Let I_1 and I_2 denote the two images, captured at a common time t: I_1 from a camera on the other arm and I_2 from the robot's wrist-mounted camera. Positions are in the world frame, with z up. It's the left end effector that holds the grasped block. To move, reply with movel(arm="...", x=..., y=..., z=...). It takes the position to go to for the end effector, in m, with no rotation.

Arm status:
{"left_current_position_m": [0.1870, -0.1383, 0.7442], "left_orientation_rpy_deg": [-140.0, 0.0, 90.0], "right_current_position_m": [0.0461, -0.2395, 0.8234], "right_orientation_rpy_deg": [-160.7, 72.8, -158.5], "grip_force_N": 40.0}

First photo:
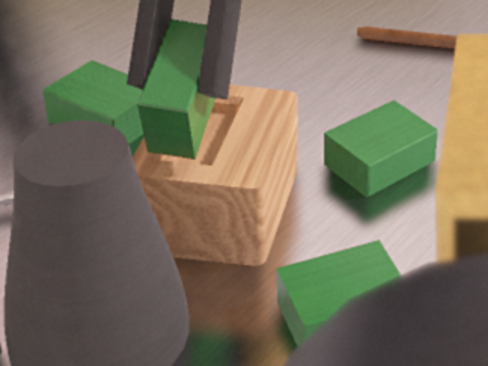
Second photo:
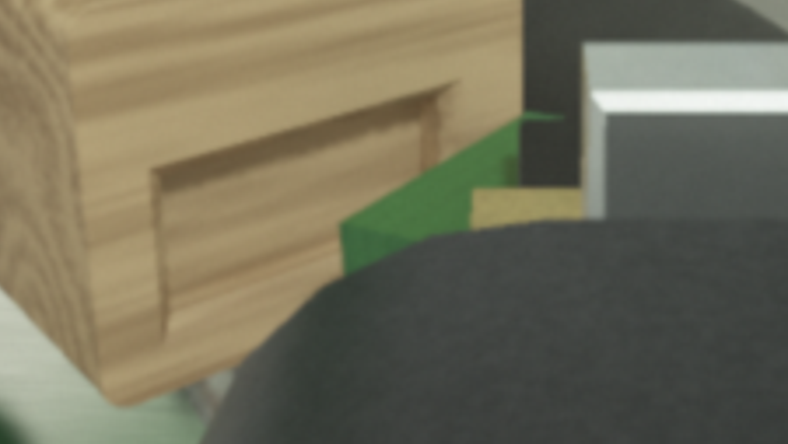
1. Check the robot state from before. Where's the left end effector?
[0.1870, -0.1383, 0.7442]

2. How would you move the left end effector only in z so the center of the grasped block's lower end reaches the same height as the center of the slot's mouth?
movel(arm="left", x=0.1870, y=-0.1383, z=0.7338)
